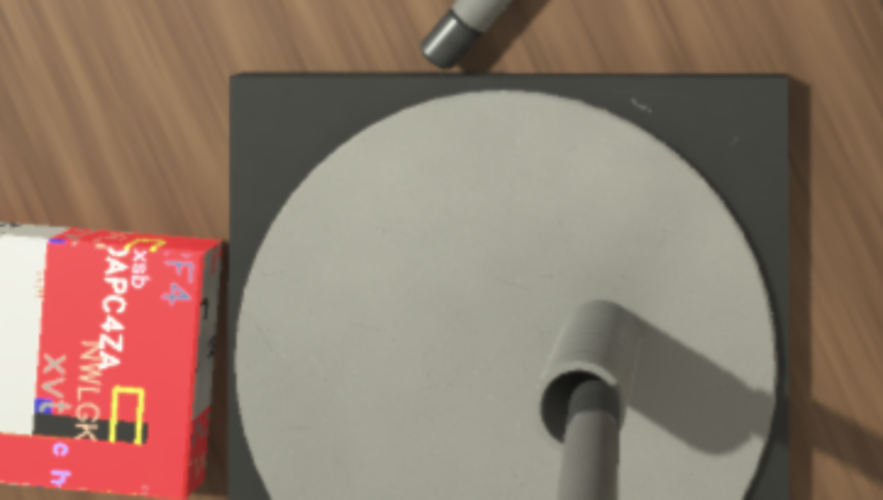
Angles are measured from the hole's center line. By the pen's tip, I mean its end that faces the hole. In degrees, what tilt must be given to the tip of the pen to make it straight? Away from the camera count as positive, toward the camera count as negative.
-3°
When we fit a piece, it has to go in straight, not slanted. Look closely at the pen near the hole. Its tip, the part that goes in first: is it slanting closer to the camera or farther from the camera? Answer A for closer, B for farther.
B
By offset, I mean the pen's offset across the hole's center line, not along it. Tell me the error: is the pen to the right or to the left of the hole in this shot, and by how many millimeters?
To the right, 2.3 millimeters
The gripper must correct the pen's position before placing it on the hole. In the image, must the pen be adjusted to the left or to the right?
To the left
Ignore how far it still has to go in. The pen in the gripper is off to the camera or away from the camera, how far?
To the camera, 3.9 mm.
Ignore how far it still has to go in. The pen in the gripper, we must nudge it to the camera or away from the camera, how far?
Away from the camera, 3.9 mm.
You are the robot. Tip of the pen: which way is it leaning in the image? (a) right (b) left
b
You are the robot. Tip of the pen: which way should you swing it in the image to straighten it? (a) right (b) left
a
